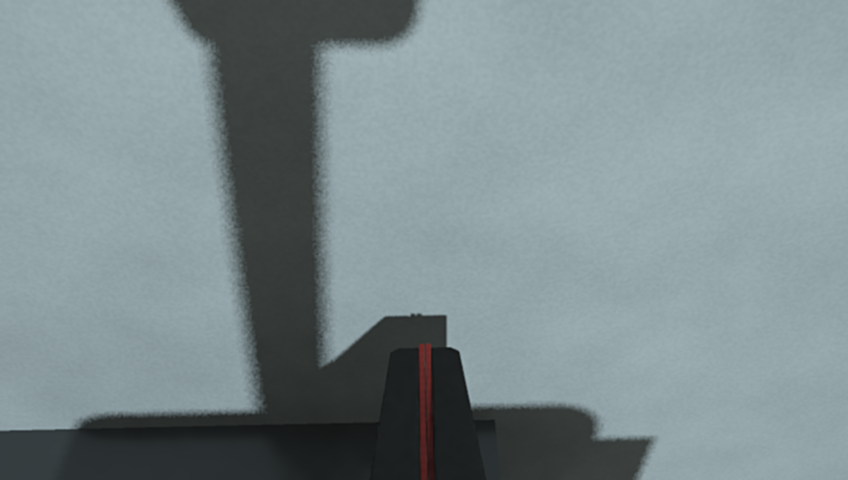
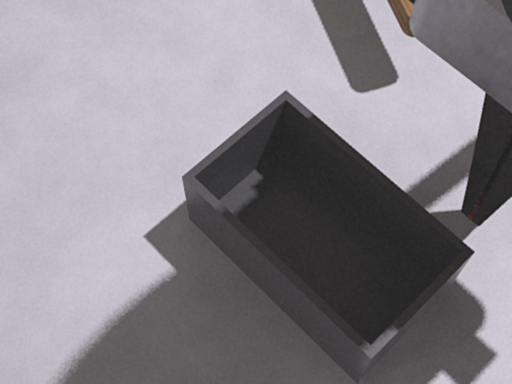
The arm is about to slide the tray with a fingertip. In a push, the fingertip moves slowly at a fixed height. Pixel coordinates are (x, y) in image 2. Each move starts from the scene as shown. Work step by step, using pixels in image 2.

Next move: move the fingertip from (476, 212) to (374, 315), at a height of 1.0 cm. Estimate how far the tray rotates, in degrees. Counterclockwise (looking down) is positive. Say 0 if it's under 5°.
Center of mass: (320, 238)
Looking along the push, its line passes 4.3 cm left of the center of mass.
Pushing on the left turns it clockwise.
Answer: -35

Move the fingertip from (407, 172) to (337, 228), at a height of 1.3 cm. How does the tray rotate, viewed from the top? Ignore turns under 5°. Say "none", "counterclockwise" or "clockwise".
Center of mass: (320, 238)
The line of the push goes through the center of mass.
That leaves almost no lever to turn it.
Answer: none

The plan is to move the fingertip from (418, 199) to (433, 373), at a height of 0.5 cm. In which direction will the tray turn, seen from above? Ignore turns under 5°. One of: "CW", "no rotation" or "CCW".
Center of mass: (320, 238)
Looking along the push, its line passes 5.2 cm left of the center of mass.
Pushing on the left turns it clockwise.
Answer: CW

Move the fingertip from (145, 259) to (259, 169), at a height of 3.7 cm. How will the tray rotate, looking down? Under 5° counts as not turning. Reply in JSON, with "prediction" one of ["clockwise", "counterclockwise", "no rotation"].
Center of mass: (320, 238)
Looking along the push, its line passes 4.0 cm left of the center of mass.
Pushing on the left turns it clockwise.
Answer: {"prediction": "clockwise"}

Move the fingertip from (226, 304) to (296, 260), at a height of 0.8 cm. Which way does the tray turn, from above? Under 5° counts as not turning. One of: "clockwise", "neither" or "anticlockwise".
Center of mass: (320, 238)
The line of the push goes through the center of mass.
That leaves almost no lever to turn it.
Answer: neither
